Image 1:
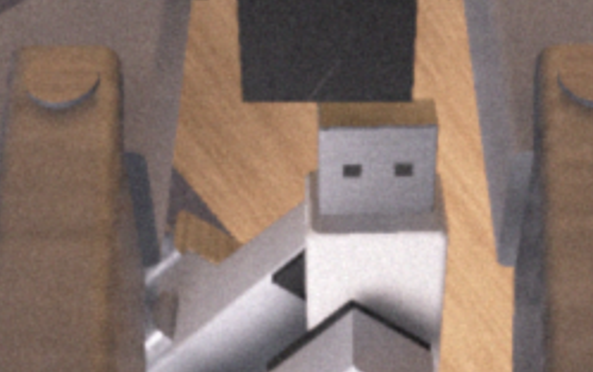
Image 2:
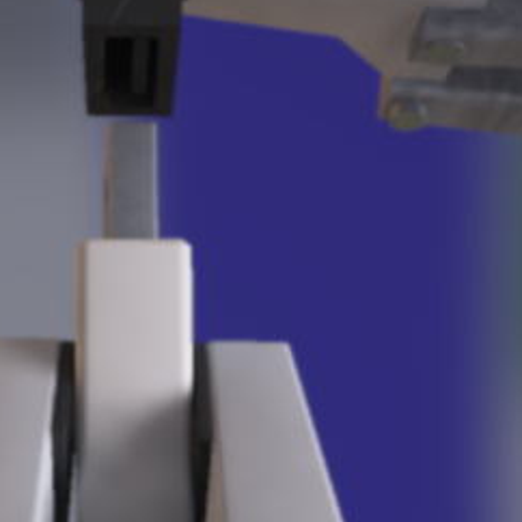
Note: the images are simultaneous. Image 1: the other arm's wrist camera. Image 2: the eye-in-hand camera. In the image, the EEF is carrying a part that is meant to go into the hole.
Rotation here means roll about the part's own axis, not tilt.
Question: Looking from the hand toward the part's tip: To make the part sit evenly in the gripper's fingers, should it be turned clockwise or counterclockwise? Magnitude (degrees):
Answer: 2.4 degrees counterclockwise
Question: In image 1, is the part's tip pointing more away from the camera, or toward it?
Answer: Toward
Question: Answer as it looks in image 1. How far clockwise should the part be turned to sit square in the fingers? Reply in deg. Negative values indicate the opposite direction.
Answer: 2.4
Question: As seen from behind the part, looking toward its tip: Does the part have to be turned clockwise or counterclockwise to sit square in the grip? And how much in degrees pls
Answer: 2.4 degrees counterclockwise
